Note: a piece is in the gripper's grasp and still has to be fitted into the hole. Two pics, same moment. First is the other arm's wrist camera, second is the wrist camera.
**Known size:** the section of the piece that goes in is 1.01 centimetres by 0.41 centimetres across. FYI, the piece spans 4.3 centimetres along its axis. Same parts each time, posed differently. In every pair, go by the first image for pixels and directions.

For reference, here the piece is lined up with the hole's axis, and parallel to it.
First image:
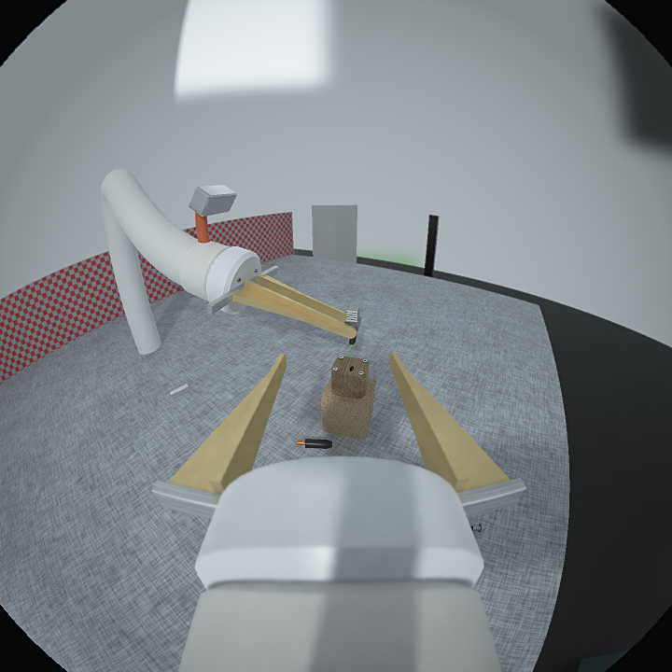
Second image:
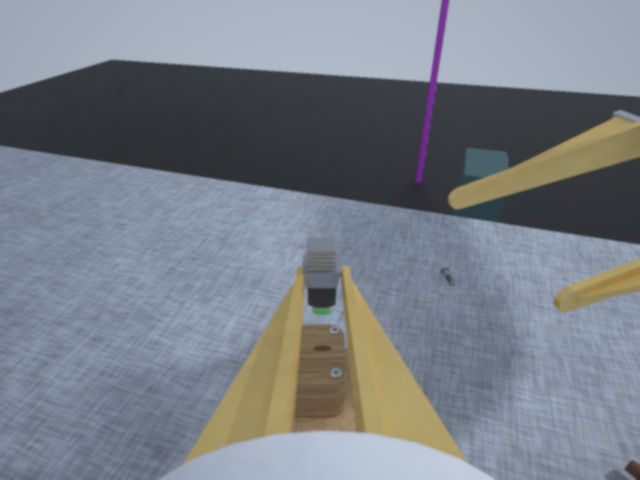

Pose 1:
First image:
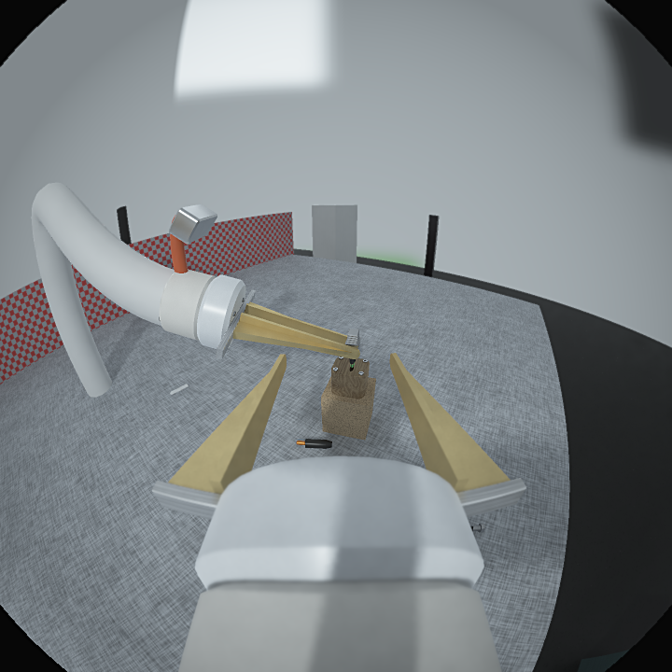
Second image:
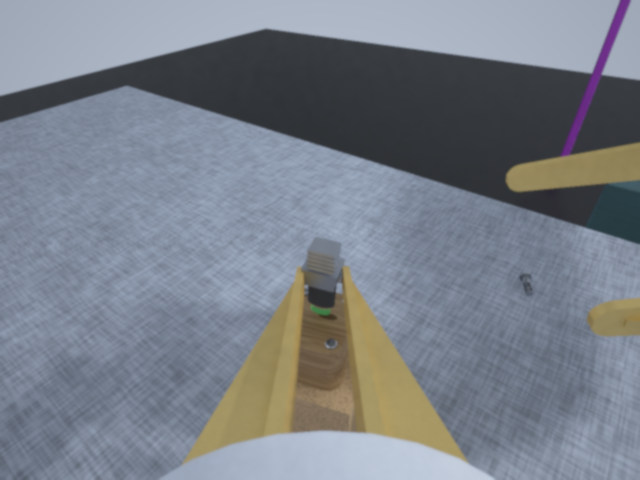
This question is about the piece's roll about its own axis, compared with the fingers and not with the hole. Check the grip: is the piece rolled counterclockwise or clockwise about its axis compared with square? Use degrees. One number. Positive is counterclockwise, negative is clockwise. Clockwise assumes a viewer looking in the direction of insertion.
-18

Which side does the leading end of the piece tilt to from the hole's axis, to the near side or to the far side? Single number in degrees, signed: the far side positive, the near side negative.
4

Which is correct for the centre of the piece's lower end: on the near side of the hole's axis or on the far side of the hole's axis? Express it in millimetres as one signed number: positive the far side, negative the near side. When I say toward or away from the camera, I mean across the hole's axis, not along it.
3.9
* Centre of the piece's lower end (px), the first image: (352, 364)
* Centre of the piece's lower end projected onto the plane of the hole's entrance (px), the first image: (352, 366)
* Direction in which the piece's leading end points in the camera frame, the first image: [0.02, 0.84, 0.54]

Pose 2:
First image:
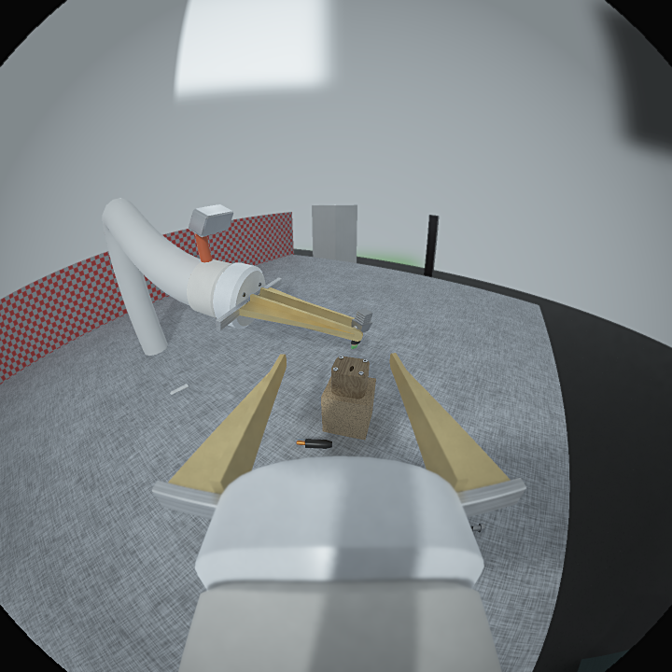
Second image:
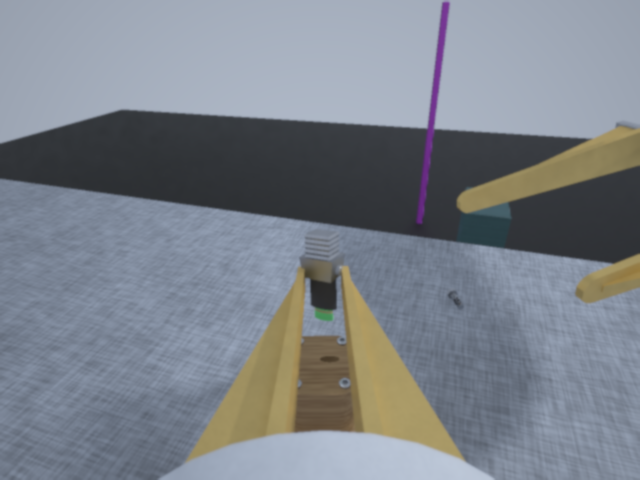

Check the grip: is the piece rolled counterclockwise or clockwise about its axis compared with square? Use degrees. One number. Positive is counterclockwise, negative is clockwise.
-28

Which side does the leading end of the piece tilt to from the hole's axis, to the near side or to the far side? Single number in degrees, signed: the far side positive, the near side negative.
2

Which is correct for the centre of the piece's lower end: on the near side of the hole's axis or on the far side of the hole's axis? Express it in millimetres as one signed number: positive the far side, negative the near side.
2.5
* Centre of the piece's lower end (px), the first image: (354, 347)
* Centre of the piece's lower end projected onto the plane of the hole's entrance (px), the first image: (353, 367)
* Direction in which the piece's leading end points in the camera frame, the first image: [-0.22, 0.82, 0.52]

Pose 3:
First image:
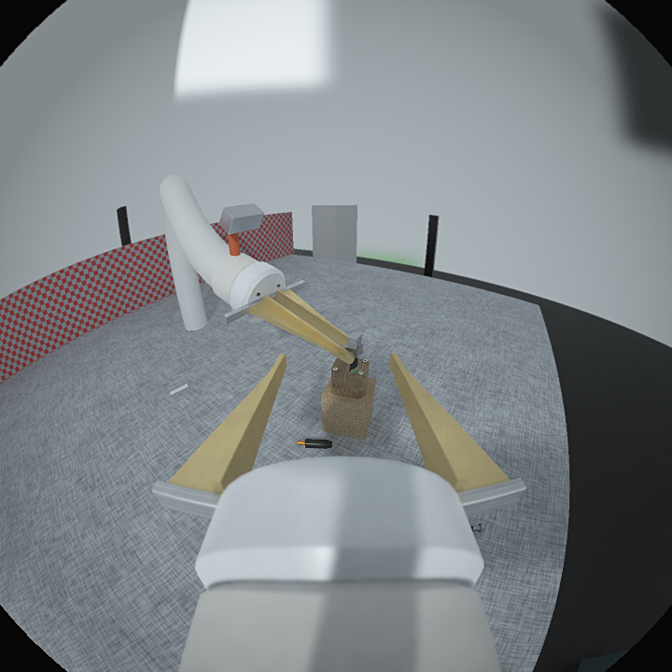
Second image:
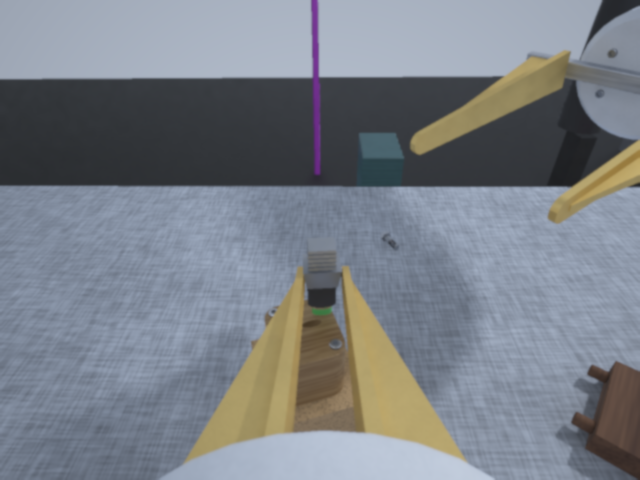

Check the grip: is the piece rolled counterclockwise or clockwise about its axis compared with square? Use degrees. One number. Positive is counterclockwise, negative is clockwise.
4

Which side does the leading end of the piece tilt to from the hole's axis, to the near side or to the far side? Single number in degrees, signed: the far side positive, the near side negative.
0

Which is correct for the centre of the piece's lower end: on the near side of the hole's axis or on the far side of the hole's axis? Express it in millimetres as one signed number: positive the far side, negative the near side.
-7.0
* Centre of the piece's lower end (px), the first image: (353, 370)
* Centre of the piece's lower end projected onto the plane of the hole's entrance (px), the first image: (353, 372)
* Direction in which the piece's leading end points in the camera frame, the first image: [0.01, 0.87, 0.48]

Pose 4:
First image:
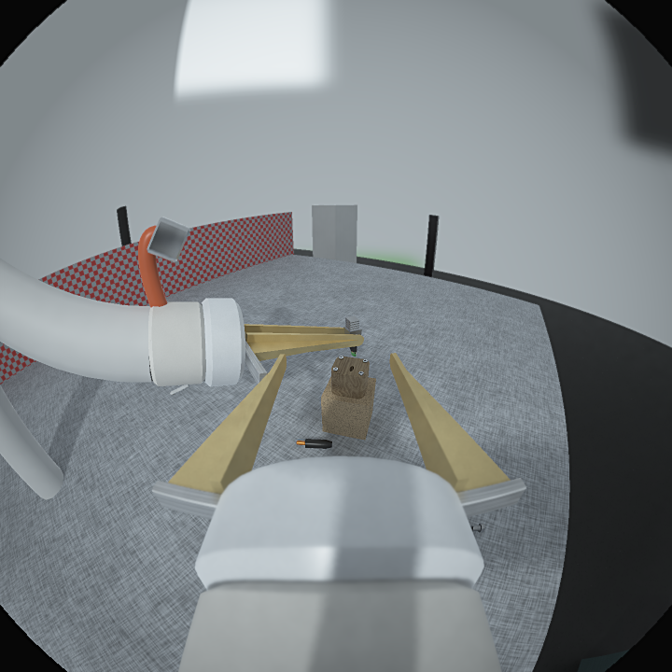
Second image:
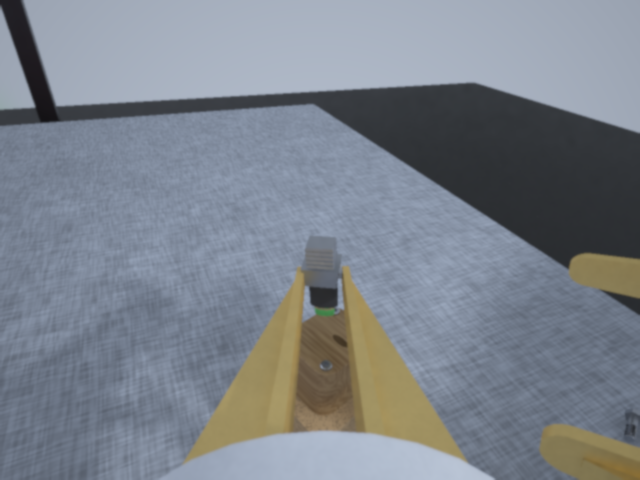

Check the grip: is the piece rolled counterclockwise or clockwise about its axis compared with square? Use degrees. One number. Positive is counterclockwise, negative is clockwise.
-10

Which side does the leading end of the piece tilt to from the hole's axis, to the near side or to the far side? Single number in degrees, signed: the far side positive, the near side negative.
-4

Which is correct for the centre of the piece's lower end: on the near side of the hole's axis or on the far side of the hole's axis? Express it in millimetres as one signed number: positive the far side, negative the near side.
11.6
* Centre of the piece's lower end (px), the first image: (353, 354)
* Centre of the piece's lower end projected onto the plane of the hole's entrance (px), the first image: (353, 362)
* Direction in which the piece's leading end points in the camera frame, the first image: [0.06, 0.90, 0.42]

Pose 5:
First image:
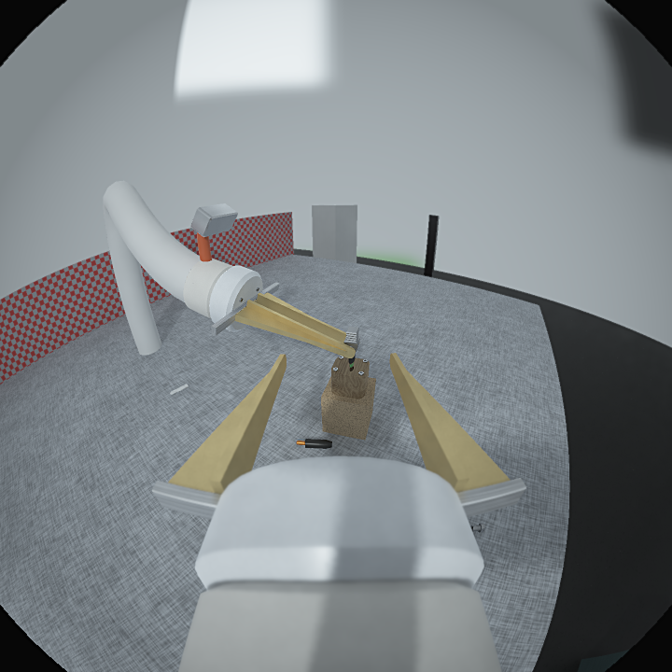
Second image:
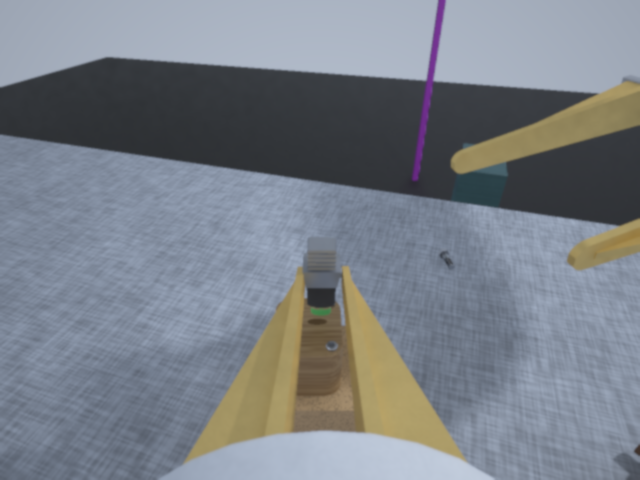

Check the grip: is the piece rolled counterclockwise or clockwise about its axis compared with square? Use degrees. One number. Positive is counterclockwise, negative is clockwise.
0

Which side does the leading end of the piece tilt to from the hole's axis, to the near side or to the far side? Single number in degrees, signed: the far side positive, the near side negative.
1

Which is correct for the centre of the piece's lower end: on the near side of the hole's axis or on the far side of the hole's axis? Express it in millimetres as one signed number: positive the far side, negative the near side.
-1.9
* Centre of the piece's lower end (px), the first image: (351, 364)
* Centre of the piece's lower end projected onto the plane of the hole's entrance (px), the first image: (351, 369)
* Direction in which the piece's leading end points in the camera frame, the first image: [0.00, 0.87, 0.50]
